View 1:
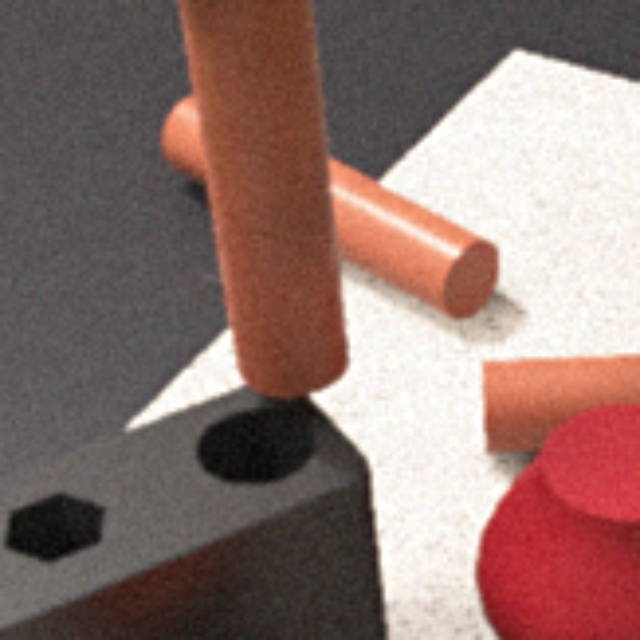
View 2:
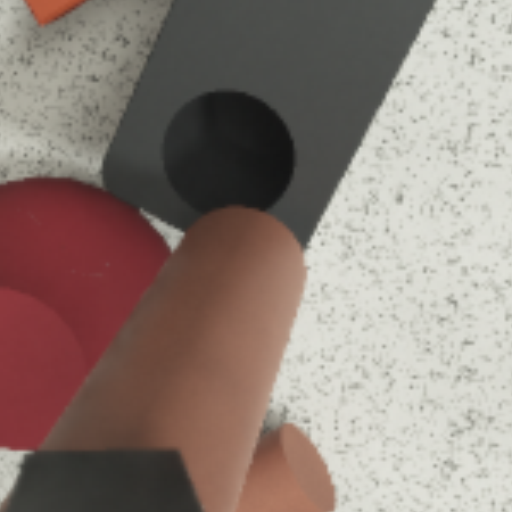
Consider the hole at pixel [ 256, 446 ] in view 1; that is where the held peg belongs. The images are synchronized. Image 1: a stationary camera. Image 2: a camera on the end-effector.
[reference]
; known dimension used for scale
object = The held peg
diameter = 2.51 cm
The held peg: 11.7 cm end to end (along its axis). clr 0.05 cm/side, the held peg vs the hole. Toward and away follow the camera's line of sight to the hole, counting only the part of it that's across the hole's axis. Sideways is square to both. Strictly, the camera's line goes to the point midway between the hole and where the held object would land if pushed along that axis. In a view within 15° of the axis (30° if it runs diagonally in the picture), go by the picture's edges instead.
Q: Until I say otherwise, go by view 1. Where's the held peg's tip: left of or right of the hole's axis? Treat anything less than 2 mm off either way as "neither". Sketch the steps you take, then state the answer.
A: Leading end at (293, 362), hole at (256, 446)
Gap along the axis ≈ 8.2 mm
Pushed straight in, it lands at (297, 391)
Its miss has a component of 48.5 px right
Scale that way ≈ 4.6 px/mm
Offset = 48.5 / 4.6 = 10.5 mm
Answer: right

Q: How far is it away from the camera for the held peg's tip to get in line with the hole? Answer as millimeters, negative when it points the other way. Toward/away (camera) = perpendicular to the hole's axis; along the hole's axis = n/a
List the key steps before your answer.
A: View 1: leading end at (293, 362), hole at (256, 446)
View 2: leading end at (240, 269), hole at (227, 156)
Let g be the gap along the axis, d the offset away from view 1's camera, and s the offset to the right in view 1
s ≈ 10.6 mm
In view 1 it looks 17.4 mm out along the axis: 0.77 g + 0.64 d - 0.01 s = 17.4
In view 2 it looks 14.5 mm across the axis (right is positive): 0.97 d - 0.24 s = 14.5
Solving: g = 8.1 mm, d = 17.6 mm
Answer: -17.6

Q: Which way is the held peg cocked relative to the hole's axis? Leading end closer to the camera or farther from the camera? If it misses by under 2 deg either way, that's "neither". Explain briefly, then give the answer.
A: If it were straight, the held peg would be seen about 52° from end-on
It's seen about 52° from end-on
Its tail end leans 52 - 52 = 0°
Answer: neither
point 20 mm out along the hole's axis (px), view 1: (245, 374)
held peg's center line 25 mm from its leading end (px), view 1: (281, 270)
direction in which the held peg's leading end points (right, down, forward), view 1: [-0.04, 0.71, 0.70]
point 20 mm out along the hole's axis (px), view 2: (207, 184)
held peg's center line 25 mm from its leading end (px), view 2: (215, 320)
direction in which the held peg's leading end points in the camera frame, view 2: [0.28, -0.23, 0.93]
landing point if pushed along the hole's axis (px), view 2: (247, 255)
